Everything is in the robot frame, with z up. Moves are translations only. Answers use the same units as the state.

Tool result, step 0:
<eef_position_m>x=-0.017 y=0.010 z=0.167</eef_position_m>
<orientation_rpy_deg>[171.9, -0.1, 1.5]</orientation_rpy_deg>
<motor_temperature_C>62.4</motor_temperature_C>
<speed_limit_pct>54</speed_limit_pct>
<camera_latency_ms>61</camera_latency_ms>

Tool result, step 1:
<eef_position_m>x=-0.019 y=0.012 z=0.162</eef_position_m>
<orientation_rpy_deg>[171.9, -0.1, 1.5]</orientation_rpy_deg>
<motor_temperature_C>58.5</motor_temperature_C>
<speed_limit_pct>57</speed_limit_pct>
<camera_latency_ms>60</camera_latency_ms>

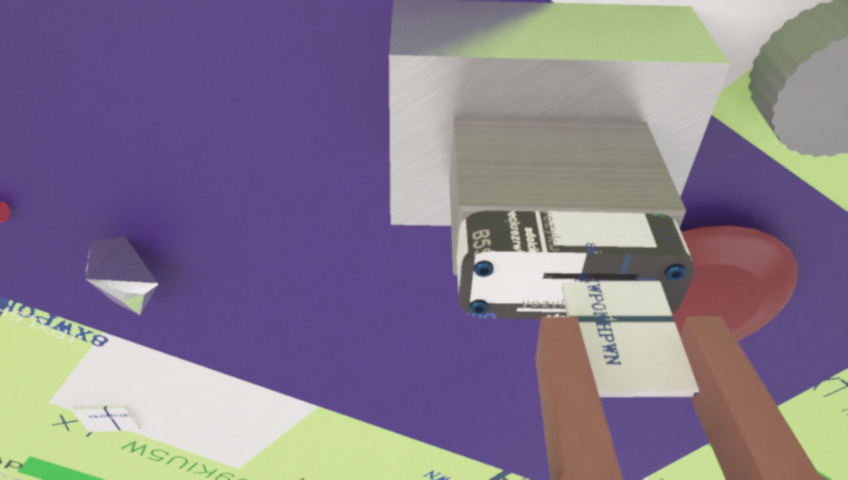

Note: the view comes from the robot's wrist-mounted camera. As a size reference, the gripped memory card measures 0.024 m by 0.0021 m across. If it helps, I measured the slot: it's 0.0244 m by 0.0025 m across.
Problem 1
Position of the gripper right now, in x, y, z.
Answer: x=-0.019 y=0.012 z=0.162
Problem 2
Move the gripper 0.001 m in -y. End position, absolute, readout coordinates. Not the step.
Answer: x=-0.019 y=0.011 z=0.162
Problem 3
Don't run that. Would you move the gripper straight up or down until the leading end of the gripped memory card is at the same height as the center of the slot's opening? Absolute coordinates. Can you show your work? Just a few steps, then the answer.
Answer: Now at x=-0.019 y=0.012 z=0.162
Move by x=0.000 y=0.000 z=-0.006
x: -0.019 + 0.000 = -0.019
y: 0.012 + 0.000 = 0.012
z: 0.162 - 0.006 = 0.156
So: x=-0.019 y=0.012 z=0.156
